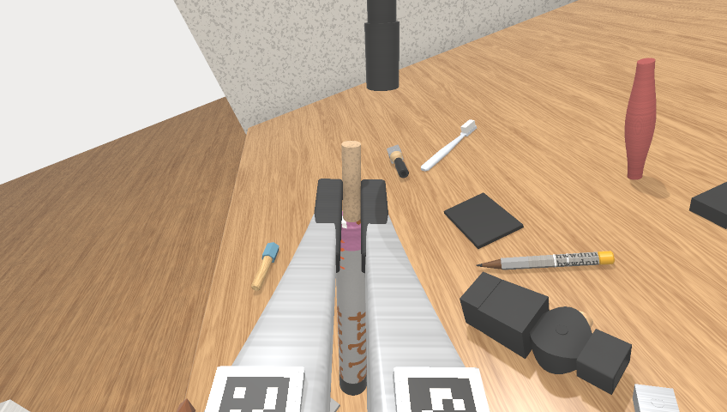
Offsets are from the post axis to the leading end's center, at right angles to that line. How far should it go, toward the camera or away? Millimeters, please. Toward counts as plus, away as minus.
+31 mm
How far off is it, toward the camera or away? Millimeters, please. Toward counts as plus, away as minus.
-31 mm
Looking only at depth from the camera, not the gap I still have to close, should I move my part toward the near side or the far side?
Toward the near side.
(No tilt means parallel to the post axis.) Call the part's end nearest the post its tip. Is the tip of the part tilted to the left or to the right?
The tip is tilted to the right.
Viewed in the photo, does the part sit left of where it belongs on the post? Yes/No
No
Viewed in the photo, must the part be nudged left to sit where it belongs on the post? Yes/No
Yes
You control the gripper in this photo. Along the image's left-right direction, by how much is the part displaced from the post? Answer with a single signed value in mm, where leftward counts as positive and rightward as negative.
-12 mm
